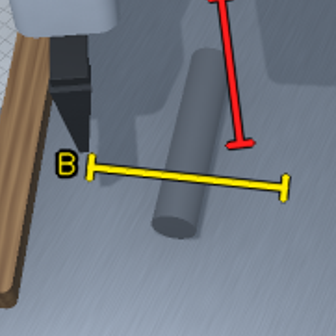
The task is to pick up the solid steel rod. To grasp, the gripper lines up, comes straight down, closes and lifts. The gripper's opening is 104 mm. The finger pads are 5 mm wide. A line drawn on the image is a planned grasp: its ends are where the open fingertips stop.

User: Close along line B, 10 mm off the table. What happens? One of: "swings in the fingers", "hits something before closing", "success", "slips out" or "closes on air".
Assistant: success
